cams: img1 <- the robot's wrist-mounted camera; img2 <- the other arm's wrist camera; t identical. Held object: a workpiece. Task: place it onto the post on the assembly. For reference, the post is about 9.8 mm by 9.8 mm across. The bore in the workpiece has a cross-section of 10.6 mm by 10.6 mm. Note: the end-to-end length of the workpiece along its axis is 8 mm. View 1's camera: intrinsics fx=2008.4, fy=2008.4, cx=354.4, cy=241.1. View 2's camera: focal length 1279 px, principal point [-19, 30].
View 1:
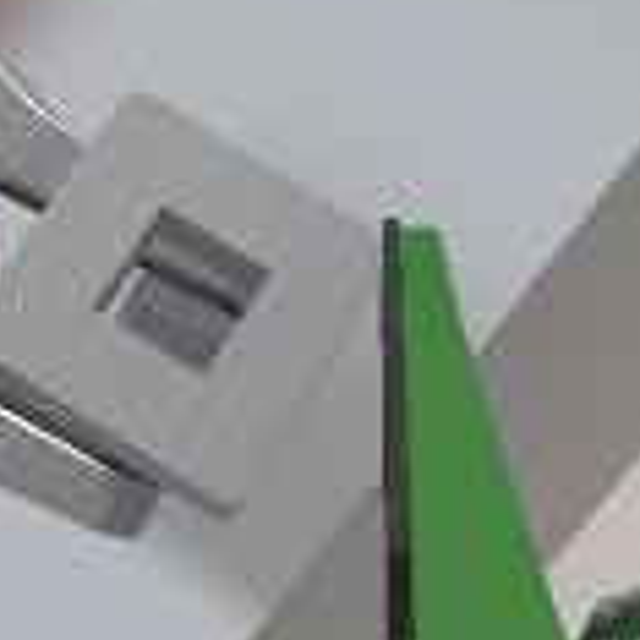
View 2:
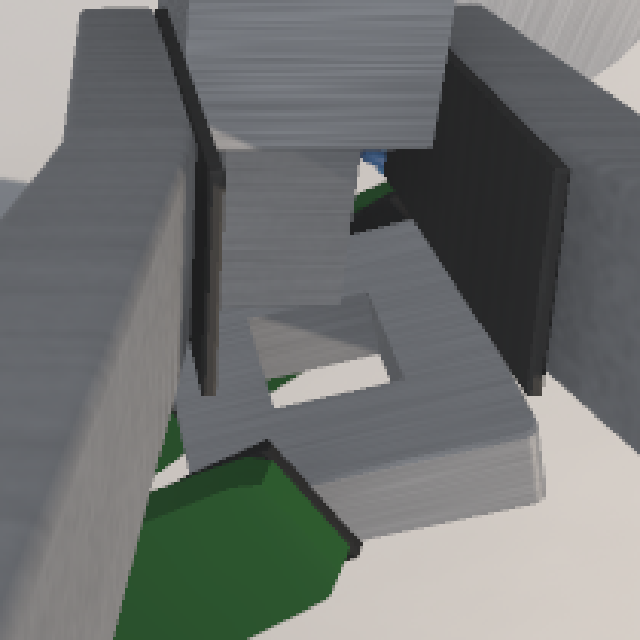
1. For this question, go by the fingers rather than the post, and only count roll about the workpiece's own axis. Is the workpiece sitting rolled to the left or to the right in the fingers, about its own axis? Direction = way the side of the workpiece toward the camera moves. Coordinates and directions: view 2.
Right
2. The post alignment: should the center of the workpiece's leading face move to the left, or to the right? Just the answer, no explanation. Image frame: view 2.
Left
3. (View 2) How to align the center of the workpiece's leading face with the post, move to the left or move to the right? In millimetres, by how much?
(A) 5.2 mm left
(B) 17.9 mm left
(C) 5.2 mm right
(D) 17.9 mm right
A
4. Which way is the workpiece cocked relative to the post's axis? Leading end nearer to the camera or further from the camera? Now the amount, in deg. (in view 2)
Nearer, 6 degrees
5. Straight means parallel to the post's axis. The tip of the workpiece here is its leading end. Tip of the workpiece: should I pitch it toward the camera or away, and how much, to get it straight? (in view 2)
Away, 6°
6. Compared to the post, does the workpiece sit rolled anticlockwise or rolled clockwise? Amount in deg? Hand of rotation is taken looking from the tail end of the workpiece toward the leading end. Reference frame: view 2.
Clockwise, 3 degrees
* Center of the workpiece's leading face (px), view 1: [176, 316]
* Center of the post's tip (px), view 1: [159, 377]
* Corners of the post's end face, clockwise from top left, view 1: [143, 320], [217, 360], [176, 435], [102, 394]
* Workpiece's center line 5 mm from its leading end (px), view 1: [180, 299]
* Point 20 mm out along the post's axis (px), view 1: [135, 365]
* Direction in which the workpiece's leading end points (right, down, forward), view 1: [-0.16, 0.32, 0.94]
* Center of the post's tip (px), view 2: [265, 276]
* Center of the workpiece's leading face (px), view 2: [322, 347]
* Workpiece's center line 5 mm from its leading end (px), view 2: [331, 389]
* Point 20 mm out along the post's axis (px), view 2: [248, 454]
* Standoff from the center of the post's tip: 7.1 mm
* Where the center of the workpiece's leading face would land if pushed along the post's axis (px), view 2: [330, 280]
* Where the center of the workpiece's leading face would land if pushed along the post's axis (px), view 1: [183, 323]
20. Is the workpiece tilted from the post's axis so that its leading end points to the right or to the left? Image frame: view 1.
Left
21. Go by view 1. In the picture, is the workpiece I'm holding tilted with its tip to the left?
Yes
